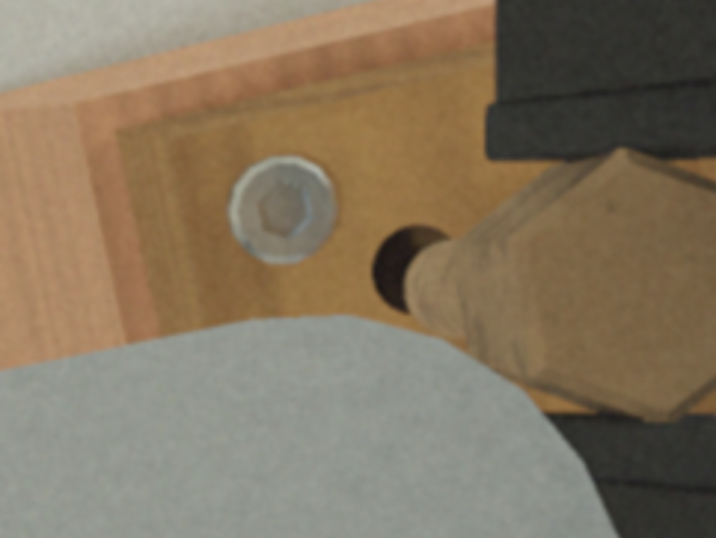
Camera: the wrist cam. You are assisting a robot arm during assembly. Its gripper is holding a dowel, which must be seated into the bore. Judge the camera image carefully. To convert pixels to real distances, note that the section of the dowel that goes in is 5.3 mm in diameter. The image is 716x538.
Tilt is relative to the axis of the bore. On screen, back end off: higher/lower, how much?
Higher, 5°
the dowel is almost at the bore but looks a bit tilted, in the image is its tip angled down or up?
its tip is angled down.
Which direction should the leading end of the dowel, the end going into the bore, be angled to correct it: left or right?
left
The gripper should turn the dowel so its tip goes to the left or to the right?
So the tip goes to the left.
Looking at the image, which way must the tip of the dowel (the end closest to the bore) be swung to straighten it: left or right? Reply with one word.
left
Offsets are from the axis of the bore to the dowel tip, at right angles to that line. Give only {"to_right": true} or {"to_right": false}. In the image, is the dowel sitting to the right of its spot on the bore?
{"to_right": false}
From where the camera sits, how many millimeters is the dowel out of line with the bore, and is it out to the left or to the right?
2.3 mm, to the left
